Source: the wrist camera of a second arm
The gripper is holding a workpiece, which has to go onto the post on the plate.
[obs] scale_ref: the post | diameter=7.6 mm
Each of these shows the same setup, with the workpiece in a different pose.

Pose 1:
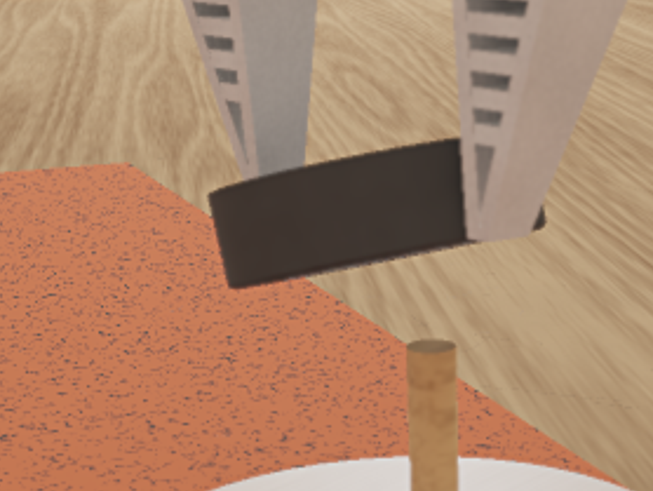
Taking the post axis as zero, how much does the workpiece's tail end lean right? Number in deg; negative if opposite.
-10

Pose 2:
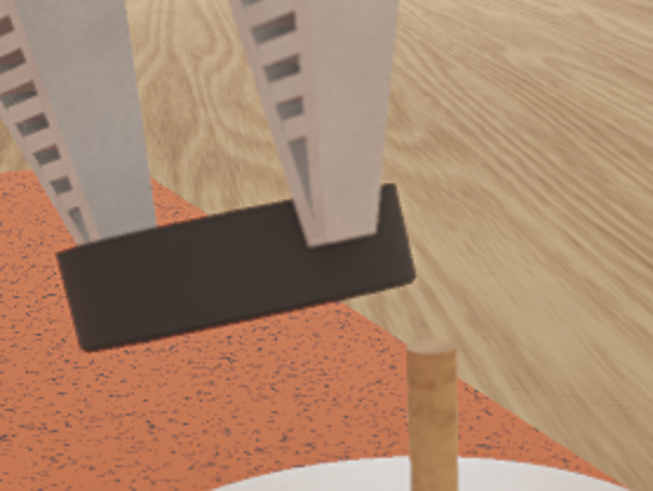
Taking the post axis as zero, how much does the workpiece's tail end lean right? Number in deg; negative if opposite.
-10

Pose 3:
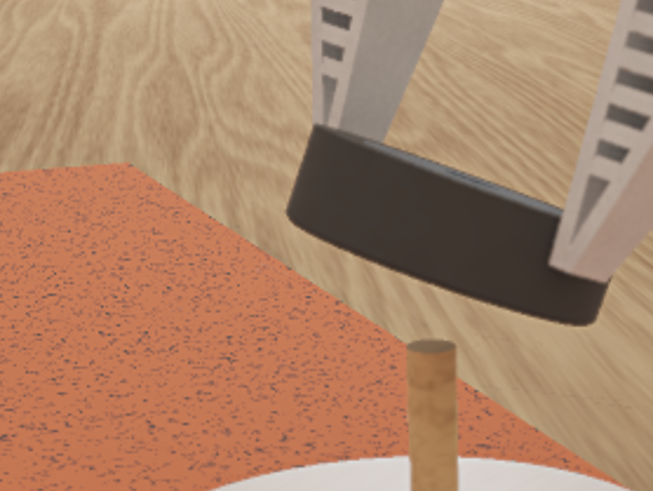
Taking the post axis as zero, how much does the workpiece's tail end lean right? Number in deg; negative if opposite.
20

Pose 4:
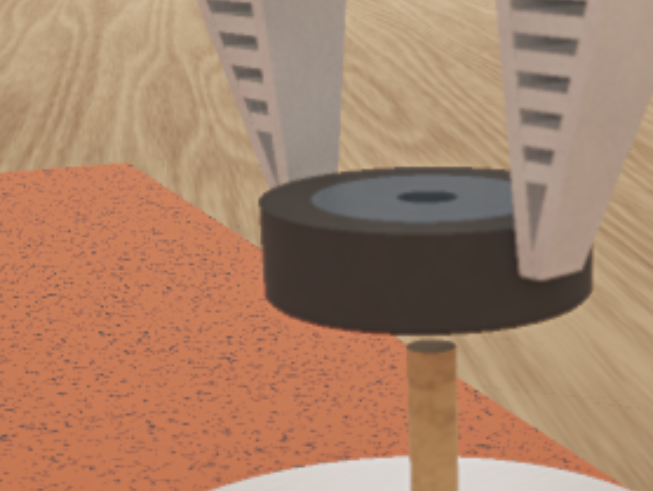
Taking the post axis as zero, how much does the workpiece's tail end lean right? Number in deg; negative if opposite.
0

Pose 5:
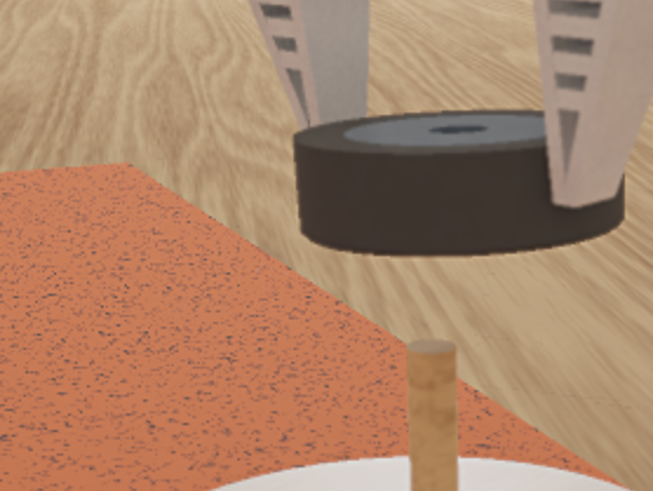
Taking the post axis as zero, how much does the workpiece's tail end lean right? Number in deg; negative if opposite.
-2

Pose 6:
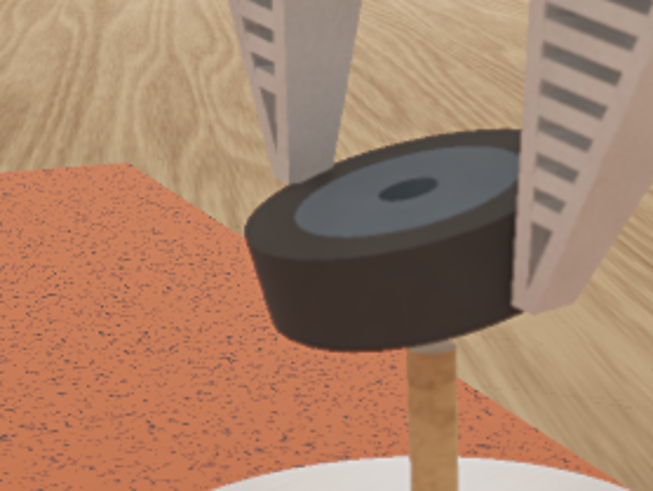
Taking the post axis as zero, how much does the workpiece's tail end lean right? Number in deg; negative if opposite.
-13

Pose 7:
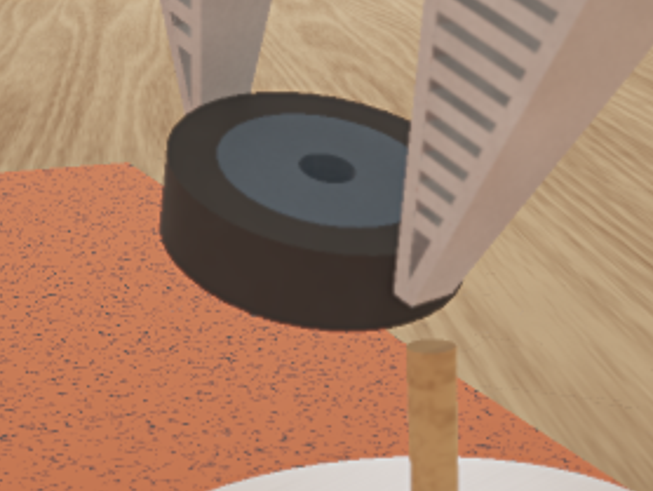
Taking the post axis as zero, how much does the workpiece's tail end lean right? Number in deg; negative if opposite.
11

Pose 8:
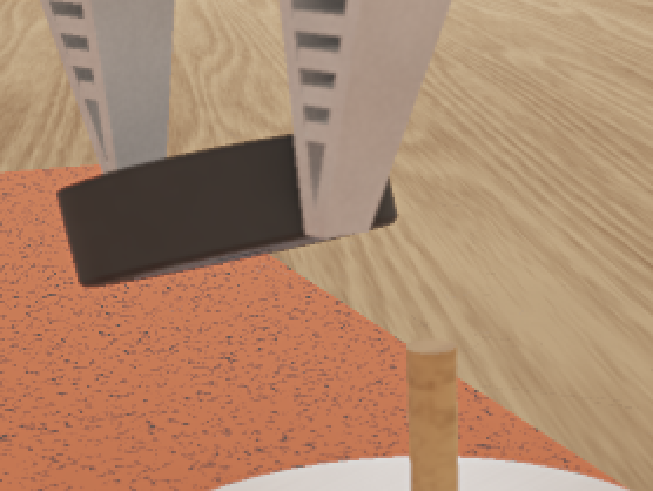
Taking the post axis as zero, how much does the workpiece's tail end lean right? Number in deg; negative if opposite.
-11
